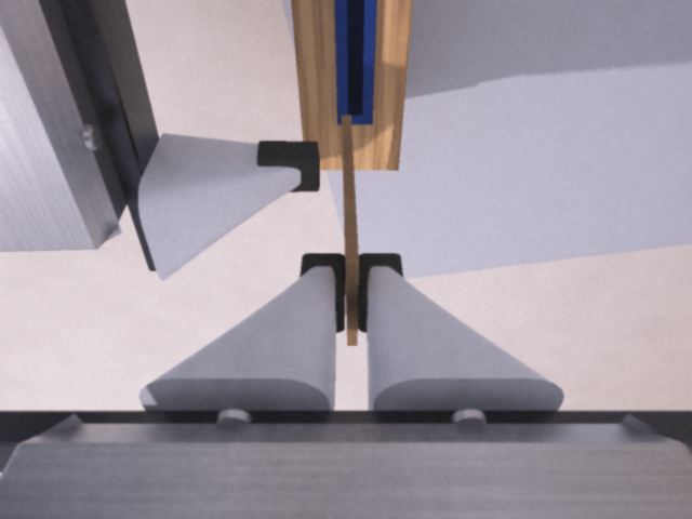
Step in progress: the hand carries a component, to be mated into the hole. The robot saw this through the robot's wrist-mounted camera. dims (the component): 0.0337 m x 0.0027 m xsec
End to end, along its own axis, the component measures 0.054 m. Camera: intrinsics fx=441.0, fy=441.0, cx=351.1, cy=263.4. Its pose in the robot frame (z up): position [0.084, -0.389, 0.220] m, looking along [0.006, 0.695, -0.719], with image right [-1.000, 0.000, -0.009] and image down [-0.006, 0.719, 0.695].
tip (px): [346, 163]
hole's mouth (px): [355, 56]
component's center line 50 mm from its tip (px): [351, 294]
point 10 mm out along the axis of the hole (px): [355, 69]
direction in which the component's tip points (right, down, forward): [-0.03, -0.77, 0.64]
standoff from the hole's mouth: 13.1 mm
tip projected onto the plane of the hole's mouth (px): [347, 142]
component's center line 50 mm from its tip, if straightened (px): [343, 279]
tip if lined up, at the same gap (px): [355, 73]
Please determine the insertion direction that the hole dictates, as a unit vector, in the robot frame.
[0.00, 0.00, -1.00]
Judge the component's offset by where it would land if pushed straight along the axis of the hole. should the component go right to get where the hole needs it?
yes
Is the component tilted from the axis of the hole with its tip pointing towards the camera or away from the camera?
towards
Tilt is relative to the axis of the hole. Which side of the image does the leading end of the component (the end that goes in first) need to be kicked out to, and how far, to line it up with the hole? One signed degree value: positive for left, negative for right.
-2°
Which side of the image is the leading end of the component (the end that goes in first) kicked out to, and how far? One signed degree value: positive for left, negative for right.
2°
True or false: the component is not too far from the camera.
False
